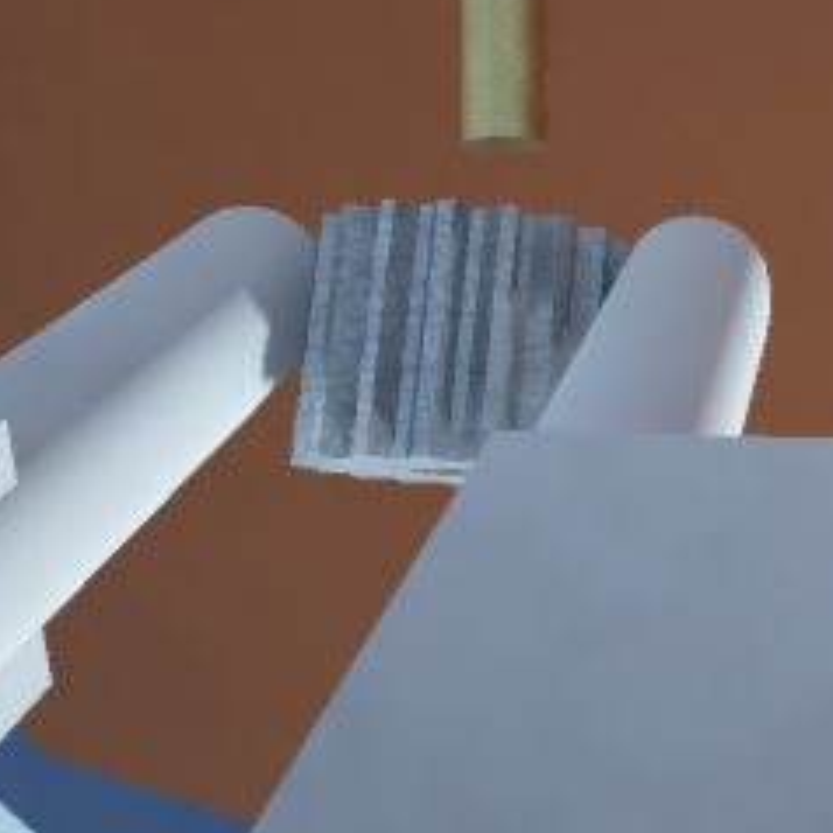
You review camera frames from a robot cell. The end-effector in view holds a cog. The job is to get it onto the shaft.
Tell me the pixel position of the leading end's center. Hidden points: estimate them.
(480, 239)
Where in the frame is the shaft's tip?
(505, 145)
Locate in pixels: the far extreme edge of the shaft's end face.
(505, 154)
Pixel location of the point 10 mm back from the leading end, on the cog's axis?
(468, 361)
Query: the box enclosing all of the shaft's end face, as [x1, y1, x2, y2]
[461, 136, 549, 154]
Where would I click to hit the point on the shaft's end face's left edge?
(461, 145)
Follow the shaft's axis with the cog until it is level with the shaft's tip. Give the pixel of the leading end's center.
(479, 150)
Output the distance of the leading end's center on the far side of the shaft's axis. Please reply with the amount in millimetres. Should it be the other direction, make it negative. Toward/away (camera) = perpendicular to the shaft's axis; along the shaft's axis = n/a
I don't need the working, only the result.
+1.8
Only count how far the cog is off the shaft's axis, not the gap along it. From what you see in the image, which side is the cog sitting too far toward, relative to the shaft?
The left
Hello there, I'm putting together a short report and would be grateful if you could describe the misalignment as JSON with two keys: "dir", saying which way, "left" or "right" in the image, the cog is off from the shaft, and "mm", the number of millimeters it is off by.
{"dir": "left", "mm": 2.1}
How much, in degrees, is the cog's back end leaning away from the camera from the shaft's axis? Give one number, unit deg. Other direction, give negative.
-4
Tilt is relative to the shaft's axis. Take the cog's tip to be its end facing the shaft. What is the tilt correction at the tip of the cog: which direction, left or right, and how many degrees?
Left, 6°
